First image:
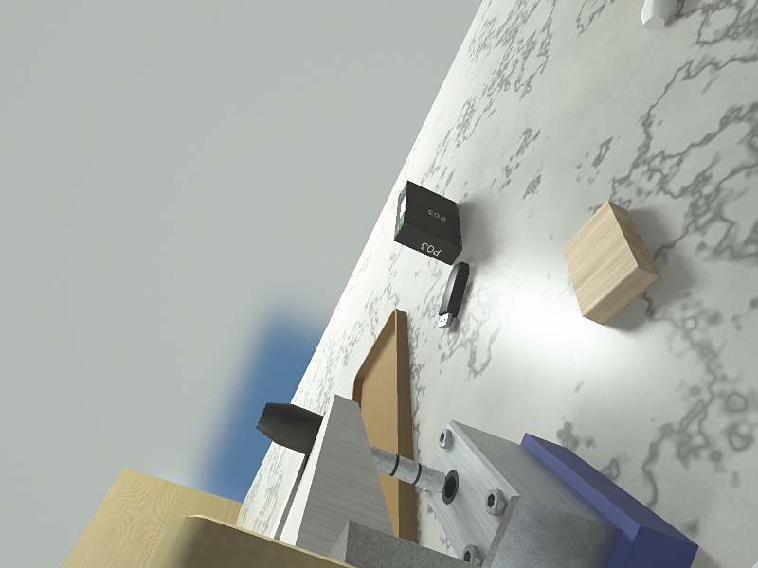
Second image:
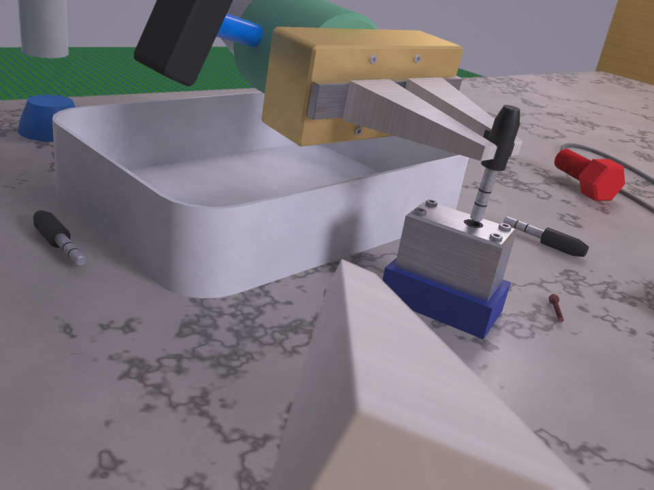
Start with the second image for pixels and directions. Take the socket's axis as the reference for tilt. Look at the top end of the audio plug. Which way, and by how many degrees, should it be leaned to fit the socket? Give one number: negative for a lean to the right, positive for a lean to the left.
+2.9°

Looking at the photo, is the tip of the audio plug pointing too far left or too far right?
It's pointing too far left.

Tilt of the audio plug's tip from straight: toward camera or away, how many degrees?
Away, 1.6°

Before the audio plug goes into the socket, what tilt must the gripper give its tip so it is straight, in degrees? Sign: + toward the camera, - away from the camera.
+1.6°

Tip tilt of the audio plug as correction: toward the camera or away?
As correction, the tip should be tilted 1.6° toward the camera.
